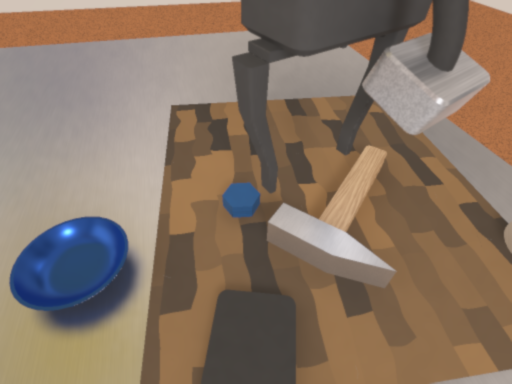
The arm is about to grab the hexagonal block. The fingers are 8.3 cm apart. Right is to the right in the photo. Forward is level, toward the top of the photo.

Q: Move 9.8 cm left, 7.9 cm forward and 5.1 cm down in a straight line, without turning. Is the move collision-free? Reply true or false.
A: true
